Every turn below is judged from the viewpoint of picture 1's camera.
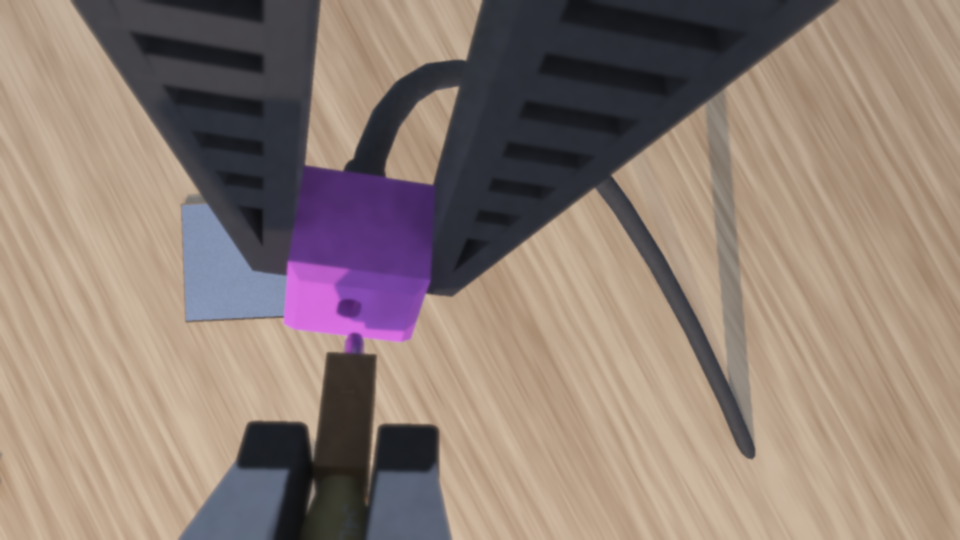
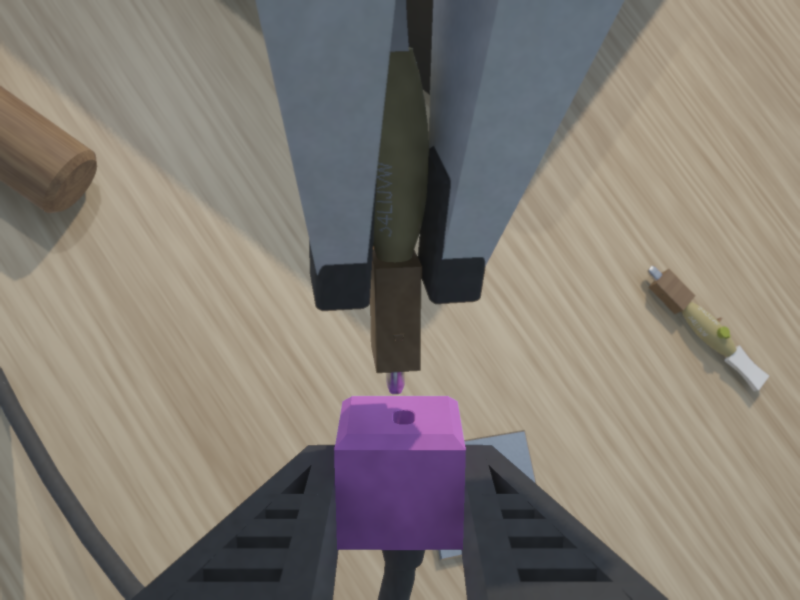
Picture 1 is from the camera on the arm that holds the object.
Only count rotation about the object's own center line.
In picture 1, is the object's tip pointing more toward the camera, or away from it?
Away
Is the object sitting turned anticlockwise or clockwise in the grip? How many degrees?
5° clockwise
